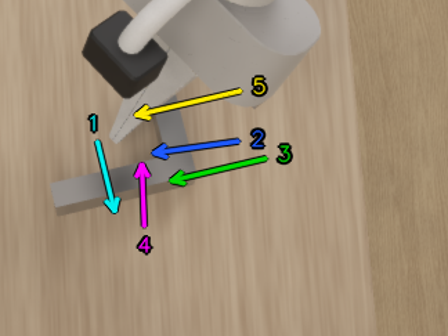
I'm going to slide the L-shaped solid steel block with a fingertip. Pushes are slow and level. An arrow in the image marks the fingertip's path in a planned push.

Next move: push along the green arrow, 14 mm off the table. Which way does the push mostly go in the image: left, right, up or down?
left

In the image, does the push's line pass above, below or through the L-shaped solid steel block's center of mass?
Below it

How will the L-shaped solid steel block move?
It slides, and turns clockwise by about 15° (seen from above).
